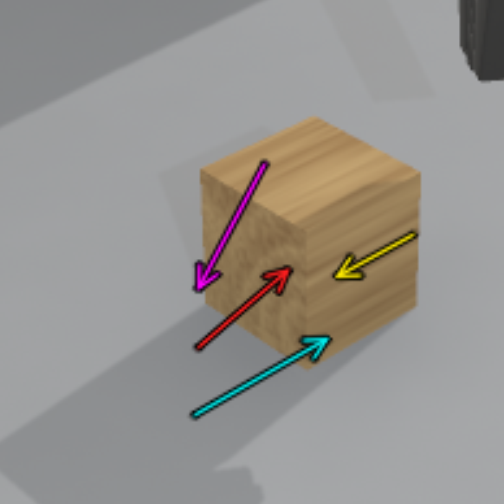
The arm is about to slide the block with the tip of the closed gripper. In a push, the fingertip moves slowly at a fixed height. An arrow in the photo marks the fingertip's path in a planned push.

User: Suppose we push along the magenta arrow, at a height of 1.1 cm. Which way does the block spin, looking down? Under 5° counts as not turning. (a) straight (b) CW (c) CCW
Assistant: c
